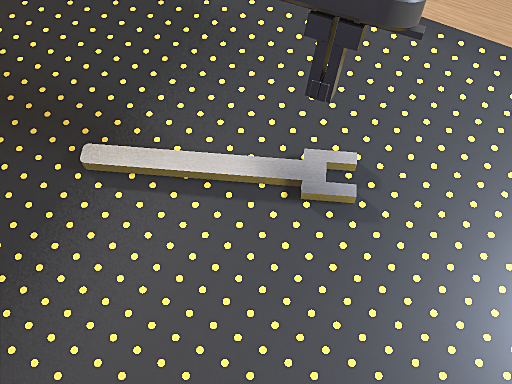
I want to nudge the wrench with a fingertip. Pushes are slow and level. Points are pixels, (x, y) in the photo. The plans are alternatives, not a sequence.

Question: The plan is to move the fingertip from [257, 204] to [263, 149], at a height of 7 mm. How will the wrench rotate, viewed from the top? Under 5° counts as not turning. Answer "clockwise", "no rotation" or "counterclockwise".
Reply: counterclockwise

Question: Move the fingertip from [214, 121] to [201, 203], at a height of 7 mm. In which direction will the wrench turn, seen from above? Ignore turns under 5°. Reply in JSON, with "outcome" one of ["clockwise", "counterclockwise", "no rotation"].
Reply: {"outcome": "counterclockwise"}

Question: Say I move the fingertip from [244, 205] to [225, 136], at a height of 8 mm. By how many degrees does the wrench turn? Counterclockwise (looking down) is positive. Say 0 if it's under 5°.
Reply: 16

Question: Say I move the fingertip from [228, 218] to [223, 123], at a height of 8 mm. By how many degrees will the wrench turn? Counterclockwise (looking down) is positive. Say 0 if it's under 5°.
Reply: -16

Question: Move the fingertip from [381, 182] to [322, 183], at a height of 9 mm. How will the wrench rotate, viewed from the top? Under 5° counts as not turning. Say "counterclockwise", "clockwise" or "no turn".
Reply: no turn
